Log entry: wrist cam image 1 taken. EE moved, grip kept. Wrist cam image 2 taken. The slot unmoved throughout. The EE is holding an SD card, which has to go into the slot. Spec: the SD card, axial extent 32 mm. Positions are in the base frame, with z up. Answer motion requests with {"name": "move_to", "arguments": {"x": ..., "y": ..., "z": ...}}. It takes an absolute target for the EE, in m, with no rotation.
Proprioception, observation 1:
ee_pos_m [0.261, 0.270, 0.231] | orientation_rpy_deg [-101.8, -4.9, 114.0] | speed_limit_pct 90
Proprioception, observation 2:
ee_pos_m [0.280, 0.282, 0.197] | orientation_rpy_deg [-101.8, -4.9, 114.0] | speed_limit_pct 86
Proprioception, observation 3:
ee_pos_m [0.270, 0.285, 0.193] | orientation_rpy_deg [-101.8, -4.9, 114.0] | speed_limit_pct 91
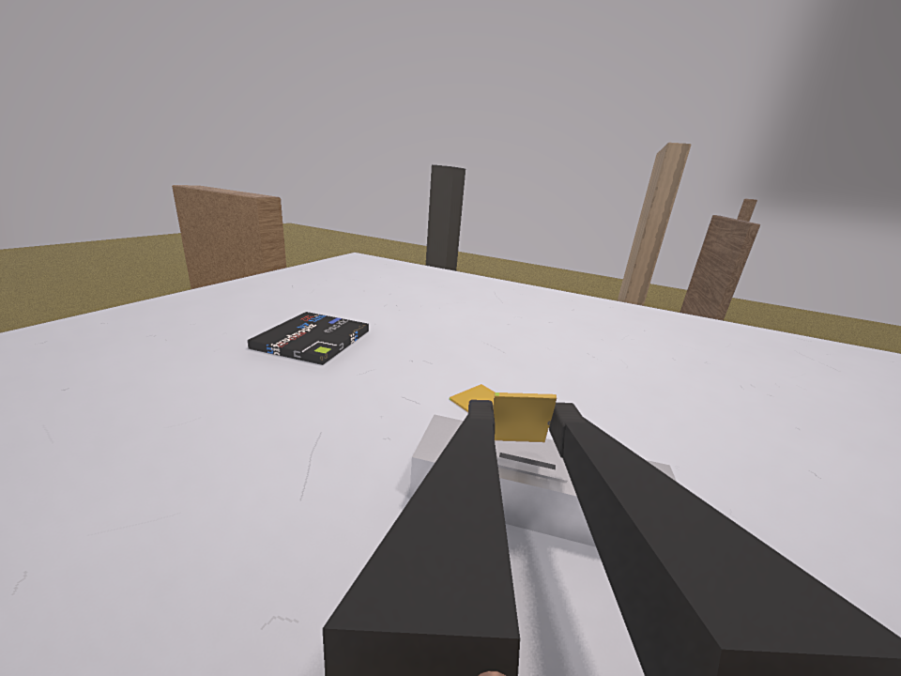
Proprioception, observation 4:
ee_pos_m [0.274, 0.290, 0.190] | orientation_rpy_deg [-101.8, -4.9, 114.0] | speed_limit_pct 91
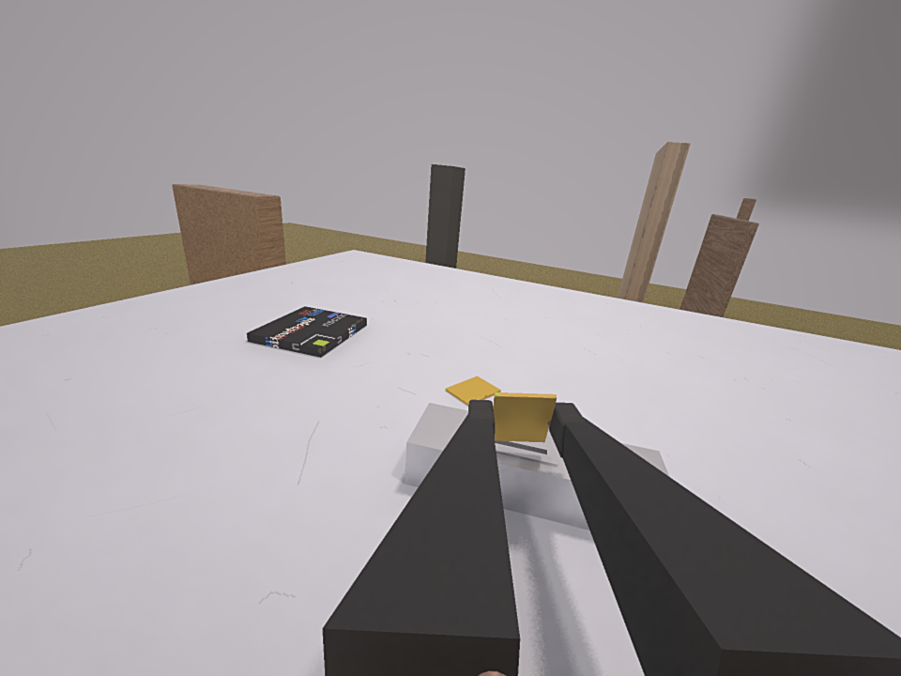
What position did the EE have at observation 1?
[0.261, 0.270, 0.231]
